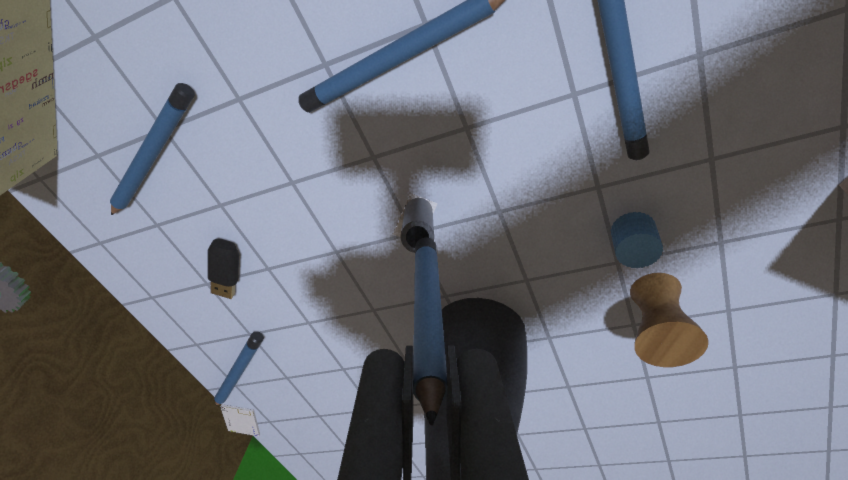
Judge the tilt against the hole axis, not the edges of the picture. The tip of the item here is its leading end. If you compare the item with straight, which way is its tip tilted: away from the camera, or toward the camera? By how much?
Toward the camera, 6 degrees
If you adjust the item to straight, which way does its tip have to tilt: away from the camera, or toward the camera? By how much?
Away from the camera, 6 degrees
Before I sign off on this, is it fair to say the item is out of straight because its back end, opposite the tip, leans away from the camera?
Yes
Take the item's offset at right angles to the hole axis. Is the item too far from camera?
Yes
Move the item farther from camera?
No
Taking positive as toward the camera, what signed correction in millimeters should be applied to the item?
+3 mm
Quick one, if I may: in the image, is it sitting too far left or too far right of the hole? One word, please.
right
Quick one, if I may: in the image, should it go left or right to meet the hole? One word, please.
left
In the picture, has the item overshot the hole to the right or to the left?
It has overshot to the right.
